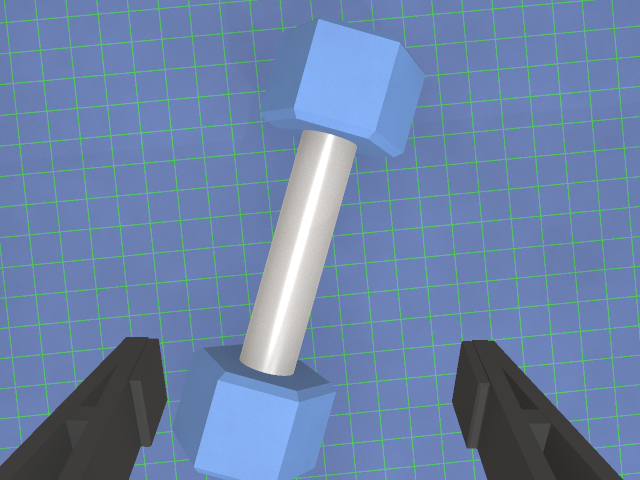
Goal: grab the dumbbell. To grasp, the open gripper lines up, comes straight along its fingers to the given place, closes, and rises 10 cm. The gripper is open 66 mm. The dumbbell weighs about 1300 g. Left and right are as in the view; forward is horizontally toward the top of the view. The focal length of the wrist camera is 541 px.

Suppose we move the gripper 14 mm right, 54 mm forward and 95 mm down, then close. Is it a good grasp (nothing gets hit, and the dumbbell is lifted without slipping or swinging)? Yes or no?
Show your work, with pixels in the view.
Open fingertips: [263, 172] and [428, 174]
Their height above the table: 41 mm
Way in: clear.
The fingers overlap it by 2 mm from their tips.
They meet a corner or a slope.
That's too steep for friction to hold.
Answer: No
